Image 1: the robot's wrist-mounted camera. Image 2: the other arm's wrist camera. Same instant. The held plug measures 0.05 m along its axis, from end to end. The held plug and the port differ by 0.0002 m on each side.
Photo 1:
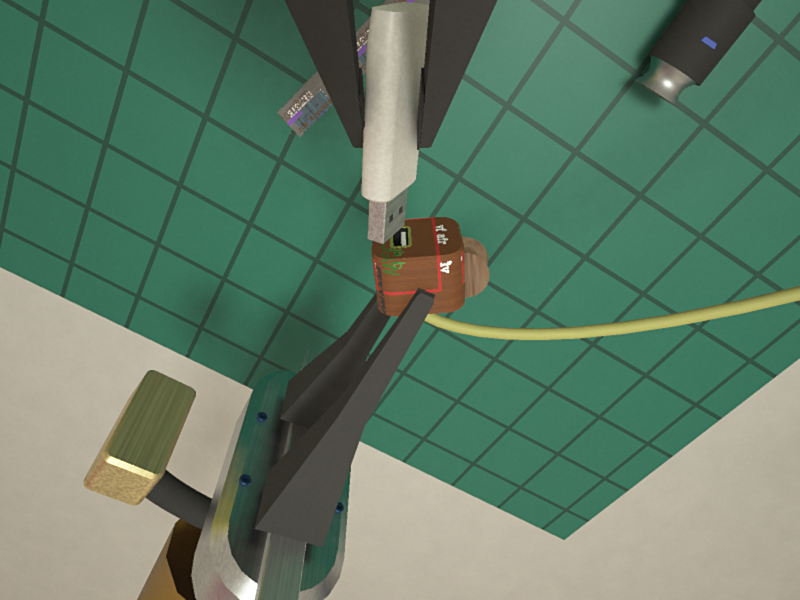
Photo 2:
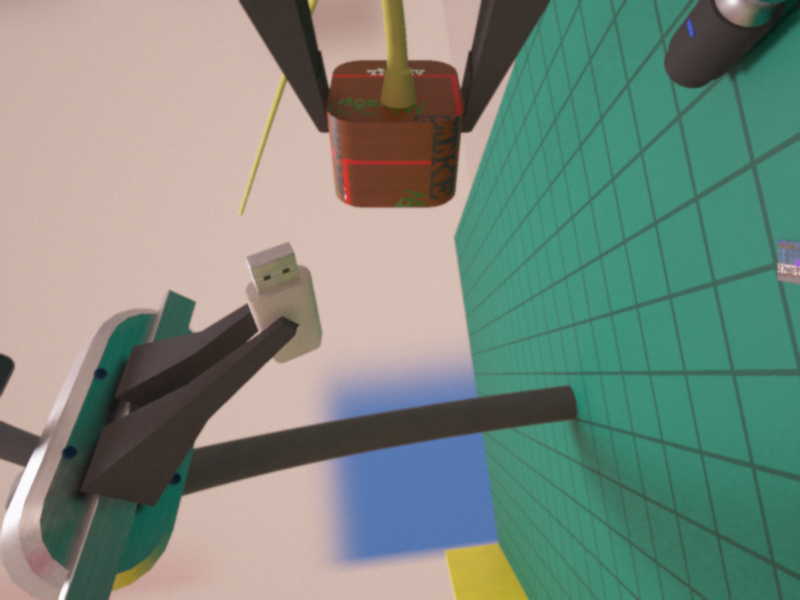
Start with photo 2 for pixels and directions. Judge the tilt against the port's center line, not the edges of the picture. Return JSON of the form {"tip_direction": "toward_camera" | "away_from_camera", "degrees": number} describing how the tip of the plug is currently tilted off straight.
{"tip_direction": "toward_camera", "degrees": 9}
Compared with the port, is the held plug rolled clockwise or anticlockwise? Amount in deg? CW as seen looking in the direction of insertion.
Clockwise, 27°
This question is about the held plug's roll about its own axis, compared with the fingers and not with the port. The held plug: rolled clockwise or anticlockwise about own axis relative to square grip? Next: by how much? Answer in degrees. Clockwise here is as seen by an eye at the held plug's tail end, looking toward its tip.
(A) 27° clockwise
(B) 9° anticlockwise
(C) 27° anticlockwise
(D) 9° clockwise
A
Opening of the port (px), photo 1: (400, 236)
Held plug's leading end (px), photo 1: (386, 232)
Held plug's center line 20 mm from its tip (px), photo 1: (391, 155)
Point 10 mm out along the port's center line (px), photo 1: (398, 208)
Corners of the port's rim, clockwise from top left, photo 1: (393, 228), (407, 227), (408, 245), (393, 246)
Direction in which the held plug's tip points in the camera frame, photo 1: [-0.08, 0.81, 0.59]
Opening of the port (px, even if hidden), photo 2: (398, 185)
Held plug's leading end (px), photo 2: (269, 254)
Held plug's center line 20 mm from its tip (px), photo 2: (282, 298)
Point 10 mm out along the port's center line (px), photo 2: (398, 219)
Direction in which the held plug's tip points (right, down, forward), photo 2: [0.02, -0.56, -0.83]
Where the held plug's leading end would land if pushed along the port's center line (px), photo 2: (254, 192)
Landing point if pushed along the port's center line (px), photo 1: (393, 295)
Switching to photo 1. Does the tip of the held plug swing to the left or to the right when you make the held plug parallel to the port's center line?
Right
